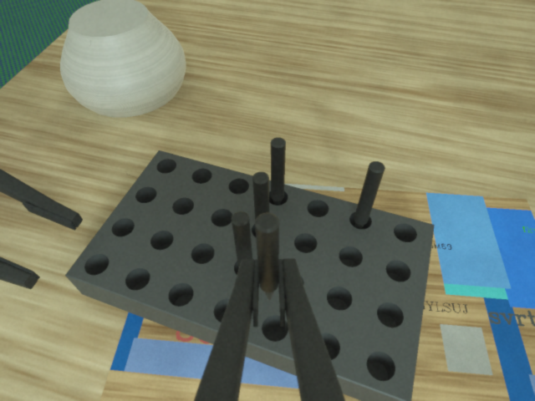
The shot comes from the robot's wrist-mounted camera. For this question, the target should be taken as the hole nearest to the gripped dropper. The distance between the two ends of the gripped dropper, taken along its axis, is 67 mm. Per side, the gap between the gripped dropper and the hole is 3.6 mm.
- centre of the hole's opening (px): (275, 328)
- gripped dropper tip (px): (269, 298)
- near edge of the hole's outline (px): (275, 341)
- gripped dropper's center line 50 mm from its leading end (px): (267, 246)
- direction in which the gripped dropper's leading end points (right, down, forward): [0.02, 0.61, 0.79]
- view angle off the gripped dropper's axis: 23.7°
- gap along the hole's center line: 25.4 mm
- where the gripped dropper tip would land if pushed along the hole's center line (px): (269, 318)

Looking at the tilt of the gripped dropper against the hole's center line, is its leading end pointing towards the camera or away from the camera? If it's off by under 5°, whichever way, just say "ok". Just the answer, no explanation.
ok

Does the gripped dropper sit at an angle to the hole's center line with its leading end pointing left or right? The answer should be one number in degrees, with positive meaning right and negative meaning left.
0.2

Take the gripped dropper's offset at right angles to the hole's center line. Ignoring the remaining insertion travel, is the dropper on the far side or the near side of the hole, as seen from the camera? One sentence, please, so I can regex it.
It is on the far side.

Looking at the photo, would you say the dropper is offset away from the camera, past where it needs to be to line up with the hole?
Yes

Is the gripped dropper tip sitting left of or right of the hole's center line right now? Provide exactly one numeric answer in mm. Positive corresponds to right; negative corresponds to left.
-2.8

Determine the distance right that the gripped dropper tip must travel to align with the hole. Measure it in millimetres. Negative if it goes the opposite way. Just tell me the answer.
2.8
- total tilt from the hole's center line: 0.2°
